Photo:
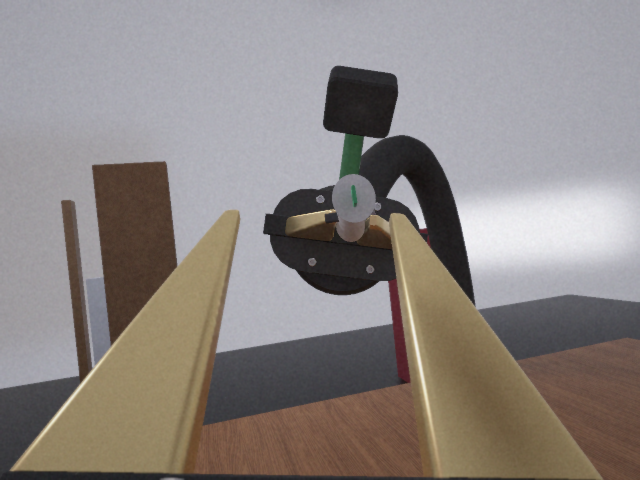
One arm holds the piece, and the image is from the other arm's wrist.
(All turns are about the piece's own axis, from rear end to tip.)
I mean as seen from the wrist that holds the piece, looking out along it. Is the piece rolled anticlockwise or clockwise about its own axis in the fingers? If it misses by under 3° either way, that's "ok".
clockwise
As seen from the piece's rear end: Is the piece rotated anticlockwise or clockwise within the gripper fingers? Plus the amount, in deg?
15° clockwise
